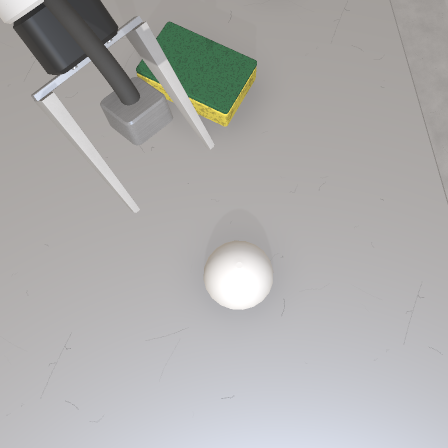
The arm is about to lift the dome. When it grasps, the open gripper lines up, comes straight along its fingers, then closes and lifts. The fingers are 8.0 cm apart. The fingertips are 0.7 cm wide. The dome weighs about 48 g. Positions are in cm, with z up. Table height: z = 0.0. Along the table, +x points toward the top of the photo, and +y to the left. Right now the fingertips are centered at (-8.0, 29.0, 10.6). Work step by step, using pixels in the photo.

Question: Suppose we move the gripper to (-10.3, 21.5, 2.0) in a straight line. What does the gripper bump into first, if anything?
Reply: Path of the gripper's tip: (174, 178) to (257, 238)
Height above the table: 10.6 cm to 2.0 cm
After 10.6 cm, a finger hits the dome at (218, 260).
Answer: The dome
